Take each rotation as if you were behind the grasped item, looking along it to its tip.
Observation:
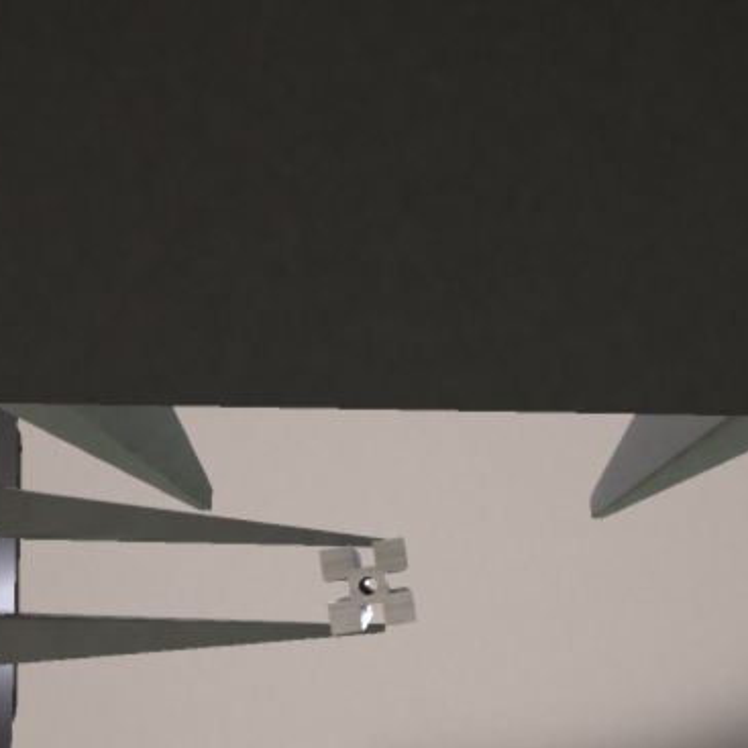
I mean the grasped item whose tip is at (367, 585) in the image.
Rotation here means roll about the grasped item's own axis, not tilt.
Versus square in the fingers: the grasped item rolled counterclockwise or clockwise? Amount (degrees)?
10.6° clockwise
